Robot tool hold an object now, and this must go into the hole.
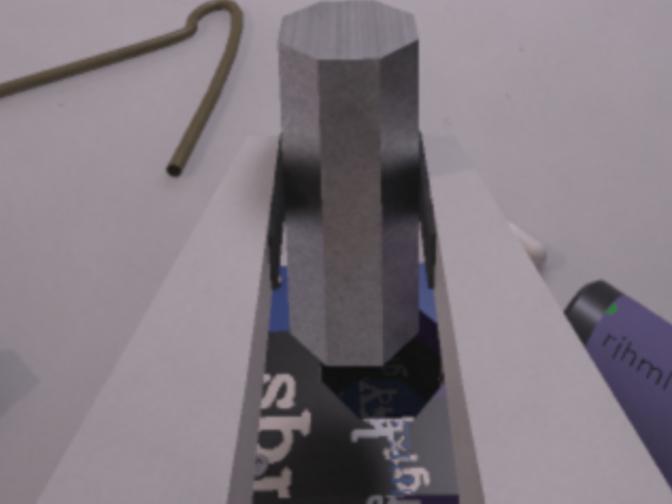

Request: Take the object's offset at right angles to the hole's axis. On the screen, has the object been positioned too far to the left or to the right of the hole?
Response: It has been positioned too far to the left.

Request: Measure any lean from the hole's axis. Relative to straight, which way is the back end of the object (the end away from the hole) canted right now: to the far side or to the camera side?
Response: Far side

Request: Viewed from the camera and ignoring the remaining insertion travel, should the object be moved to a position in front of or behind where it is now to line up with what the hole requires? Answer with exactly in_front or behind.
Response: behind

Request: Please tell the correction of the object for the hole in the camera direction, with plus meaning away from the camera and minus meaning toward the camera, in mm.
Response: +12.9 mm
